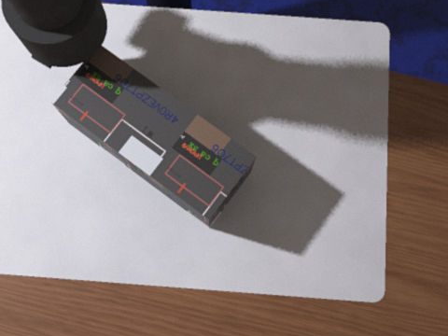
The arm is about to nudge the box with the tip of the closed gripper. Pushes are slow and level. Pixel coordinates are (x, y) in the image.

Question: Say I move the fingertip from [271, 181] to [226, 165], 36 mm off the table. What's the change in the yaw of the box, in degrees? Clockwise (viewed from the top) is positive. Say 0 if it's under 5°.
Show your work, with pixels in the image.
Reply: In the image, it goes mostly left.
The center of mass is at [156, 139].
The push's line passes through the center of mass.
Pushing left, through the center of mass, slides it with almost no turn.
Answer: 0
